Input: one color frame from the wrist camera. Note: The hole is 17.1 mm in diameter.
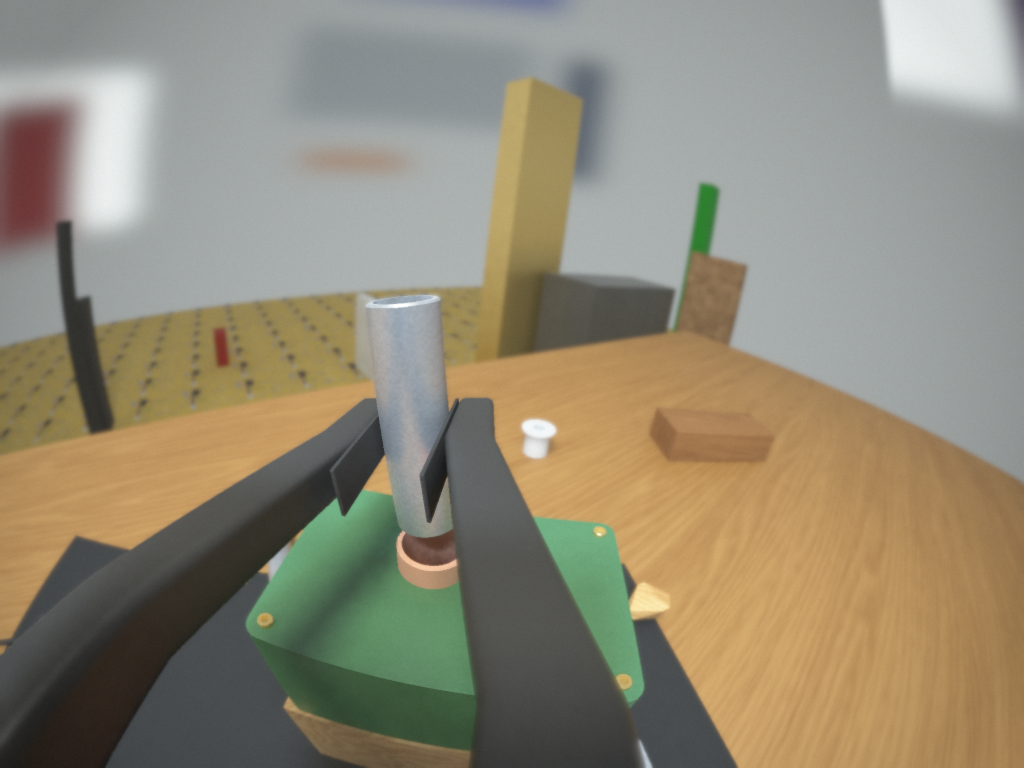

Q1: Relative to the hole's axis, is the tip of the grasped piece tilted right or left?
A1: right
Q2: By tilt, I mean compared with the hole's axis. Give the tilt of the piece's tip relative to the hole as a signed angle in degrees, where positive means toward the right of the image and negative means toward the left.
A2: +7.7°
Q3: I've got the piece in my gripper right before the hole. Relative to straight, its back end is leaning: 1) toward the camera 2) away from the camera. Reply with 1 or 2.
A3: 2
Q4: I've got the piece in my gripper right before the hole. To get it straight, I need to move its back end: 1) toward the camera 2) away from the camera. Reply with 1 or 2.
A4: 1
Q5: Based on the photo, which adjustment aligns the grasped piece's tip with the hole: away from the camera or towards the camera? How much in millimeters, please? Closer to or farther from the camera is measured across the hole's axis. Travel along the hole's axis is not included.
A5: towards, 0.4 mm
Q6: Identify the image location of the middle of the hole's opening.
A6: (432, 543)
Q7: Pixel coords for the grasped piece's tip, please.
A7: (428, 517)
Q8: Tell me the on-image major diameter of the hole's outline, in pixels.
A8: 62 px
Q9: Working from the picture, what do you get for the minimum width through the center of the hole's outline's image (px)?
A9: 43 px
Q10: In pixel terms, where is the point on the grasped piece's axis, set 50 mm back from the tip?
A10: (405, 326)
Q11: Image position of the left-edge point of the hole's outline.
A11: (401, 542)
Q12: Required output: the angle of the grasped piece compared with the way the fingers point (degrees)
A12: 90.0°
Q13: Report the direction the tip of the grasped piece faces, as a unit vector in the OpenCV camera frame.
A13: [0.03, 0.95, 0.32]
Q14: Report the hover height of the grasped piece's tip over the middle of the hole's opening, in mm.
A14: 9.3 mm
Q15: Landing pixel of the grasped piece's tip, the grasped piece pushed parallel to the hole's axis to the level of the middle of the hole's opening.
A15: (428, 542)
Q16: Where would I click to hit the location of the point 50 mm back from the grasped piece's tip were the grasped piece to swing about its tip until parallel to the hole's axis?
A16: (435, 330)
